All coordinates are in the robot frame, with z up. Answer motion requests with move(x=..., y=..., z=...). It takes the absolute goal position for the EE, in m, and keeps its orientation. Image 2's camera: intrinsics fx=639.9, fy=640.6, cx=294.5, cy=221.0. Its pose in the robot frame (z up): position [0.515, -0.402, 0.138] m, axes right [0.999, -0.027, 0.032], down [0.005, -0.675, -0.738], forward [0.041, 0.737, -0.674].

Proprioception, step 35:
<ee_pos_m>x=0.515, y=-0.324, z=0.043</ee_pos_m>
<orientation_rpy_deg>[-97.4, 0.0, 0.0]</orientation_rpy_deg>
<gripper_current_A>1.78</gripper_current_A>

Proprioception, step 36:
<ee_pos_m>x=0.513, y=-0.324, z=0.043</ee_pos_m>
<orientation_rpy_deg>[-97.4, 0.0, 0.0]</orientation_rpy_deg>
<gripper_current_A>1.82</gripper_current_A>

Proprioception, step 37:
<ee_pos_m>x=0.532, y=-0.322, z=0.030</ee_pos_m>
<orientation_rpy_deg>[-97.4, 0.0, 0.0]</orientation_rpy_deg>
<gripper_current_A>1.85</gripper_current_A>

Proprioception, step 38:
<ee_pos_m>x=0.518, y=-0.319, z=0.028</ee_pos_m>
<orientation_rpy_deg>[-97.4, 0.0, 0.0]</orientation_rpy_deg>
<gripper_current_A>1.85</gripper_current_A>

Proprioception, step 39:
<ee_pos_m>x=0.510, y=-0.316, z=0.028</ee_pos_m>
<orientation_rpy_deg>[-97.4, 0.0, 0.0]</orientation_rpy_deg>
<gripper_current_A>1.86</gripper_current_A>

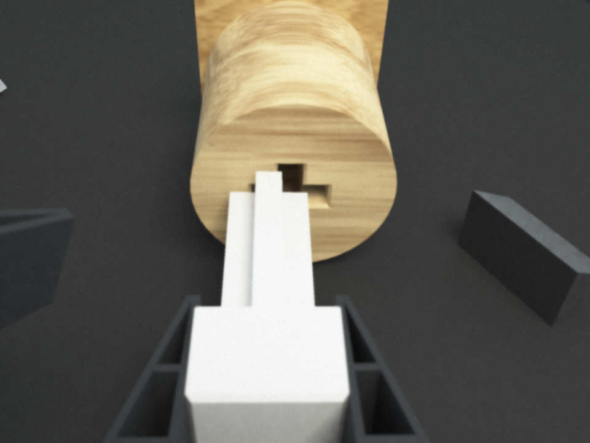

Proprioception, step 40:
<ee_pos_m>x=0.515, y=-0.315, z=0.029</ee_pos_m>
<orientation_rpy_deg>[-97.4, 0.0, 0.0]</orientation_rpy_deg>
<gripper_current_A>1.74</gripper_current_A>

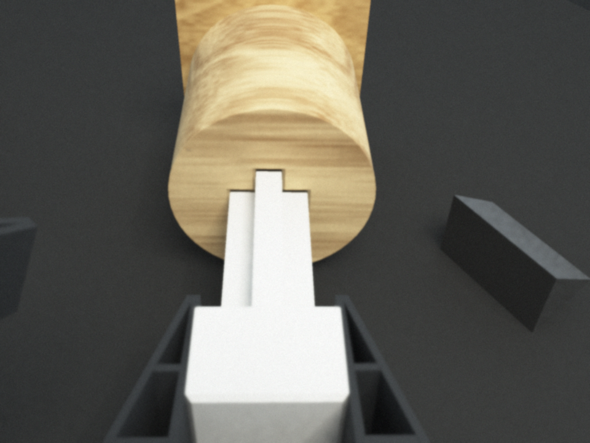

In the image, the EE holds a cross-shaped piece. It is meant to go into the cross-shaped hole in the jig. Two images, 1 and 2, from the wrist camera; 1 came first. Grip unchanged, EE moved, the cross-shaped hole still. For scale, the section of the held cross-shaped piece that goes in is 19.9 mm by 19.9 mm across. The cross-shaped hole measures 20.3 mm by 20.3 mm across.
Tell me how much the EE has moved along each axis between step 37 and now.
x=-0.017, y=0.007, z=-0.001

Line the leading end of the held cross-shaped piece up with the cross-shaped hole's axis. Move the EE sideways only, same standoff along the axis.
move(x=0.515, y=-0.315, z=0.029)
